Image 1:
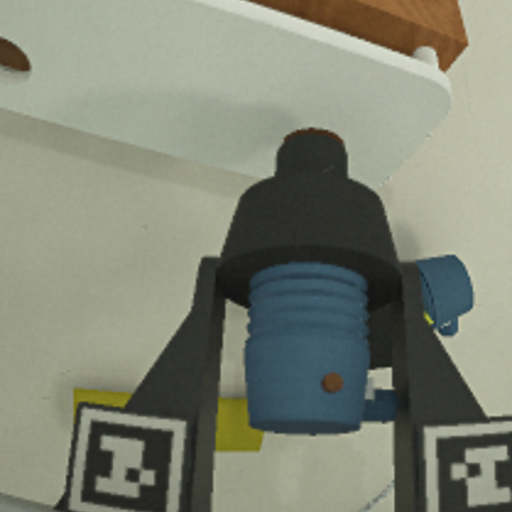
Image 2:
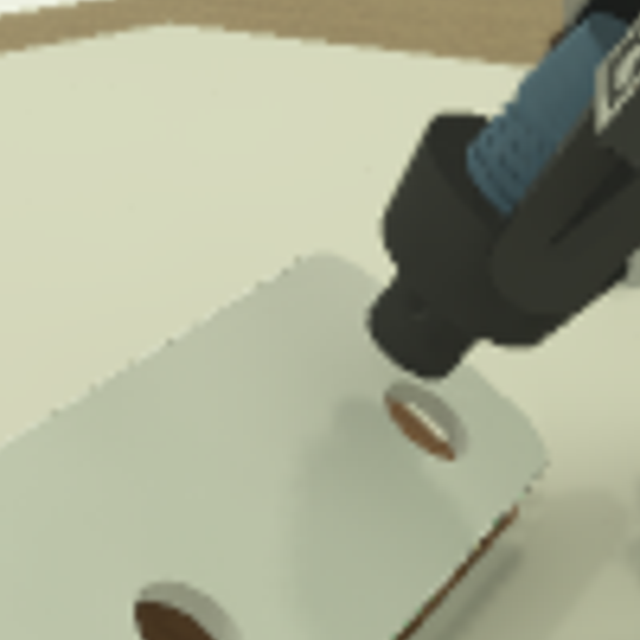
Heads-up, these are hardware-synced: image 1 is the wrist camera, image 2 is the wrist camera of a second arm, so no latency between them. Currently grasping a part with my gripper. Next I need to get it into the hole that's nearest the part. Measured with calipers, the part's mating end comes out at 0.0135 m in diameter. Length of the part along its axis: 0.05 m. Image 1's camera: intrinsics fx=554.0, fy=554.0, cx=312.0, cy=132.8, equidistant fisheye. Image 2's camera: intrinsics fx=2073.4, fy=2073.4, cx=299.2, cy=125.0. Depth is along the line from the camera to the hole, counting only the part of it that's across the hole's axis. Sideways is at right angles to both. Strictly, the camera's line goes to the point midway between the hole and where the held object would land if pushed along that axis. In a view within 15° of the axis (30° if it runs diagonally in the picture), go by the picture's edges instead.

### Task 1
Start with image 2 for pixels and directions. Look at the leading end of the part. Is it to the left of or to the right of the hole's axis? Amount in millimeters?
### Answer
left, 8.4 mm
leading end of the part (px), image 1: (312, 155)
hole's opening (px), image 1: (313, 148)
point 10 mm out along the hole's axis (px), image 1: (312, 188)
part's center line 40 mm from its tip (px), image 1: (306, 365)
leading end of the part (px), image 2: (407, 343)
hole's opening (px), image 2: (427, 420)
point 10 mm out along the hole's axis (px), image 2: (471, 369)
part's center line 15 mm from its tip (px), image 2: (474, 262)
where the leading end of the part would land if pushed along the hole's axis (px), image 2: (372, 386)
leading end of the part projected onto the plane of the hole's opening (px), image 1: (313, 121)
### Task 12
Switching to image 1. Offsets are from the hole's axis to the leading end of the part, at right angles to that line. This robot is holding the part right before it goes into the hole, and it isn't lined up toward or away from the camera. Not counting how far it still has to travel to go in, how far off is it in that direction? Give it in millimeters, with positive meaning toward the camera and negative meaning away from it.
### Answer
+8.9 mm
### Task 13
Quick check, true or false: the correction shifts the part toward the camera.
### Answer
False
